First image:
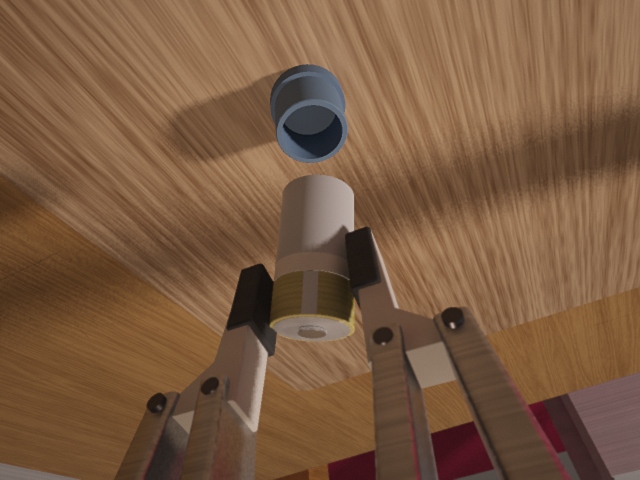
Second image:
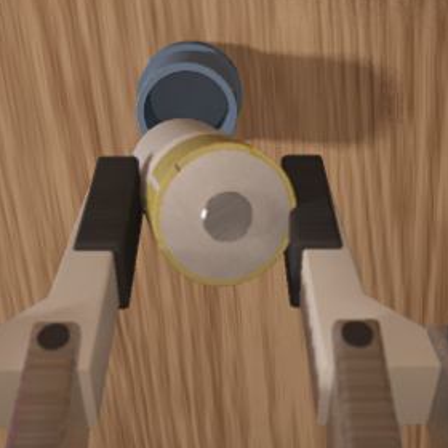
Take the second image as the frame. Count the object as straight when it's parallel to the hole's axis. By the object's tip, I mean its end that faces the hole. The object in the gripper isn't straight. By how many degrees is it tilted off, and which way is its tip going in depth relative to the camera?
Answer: 12°, tip away from the camera
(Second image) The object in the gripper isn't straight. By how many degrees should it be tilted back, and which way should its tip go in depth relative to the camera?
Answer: 12°, tip toward the camera
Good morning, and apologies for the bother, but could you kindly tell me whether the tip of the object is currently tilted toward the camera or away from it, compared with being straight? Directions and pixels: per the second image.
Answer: Away
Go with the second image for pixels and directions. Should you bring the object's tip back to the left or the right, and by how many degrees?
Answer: The right, 10°
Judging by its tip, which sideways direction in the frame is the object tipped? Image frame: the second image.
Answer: Left
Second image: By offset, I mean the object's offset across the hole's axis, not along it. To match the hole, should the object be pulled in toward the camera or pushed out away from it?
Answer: Pulled in
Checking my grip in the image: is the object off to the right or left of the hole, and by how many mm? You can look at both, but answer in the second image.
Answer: Right, 1.5 mm
